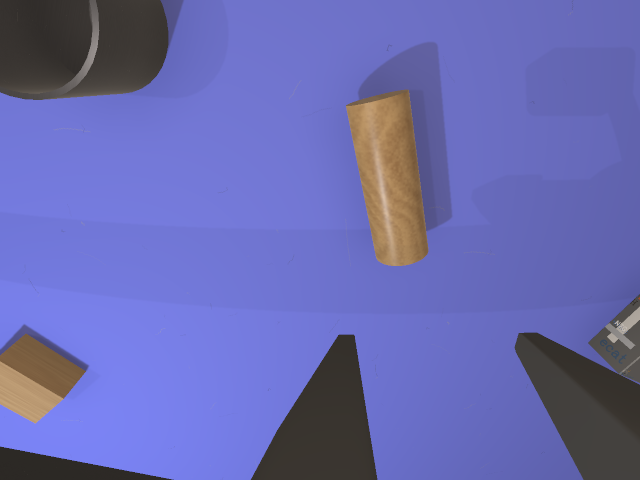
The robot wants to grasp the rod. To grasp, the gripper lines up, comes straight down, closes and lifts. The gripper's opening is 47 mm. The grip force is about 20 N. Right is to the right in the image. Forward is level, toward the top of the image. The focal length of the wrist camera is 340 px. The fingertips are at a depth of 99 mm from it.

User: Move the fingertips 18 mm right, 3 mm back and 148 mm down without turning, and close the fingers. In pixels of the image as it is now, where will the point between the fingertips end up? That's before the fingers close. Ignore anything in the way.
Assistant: [397, 195]

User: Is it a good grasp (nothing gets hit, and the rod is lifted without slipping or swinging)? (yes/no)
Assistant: no
